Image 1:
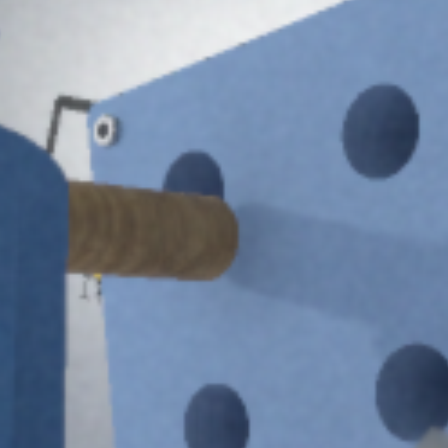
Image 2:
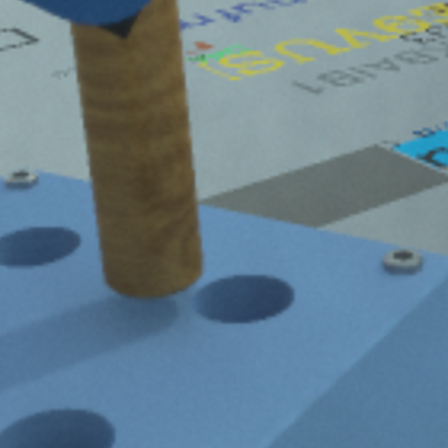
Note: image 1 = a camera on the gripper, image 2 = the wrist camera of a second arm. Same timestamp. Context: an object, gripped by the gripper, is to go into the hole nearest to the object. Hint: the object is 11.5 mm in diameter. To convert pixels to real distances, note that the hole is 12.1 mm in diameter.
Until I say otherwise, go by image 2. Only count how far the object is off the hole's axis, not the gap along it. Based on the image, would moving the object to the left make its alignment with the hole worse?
Yes
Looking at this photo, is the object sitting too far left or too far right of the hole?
It's sitting too far left.
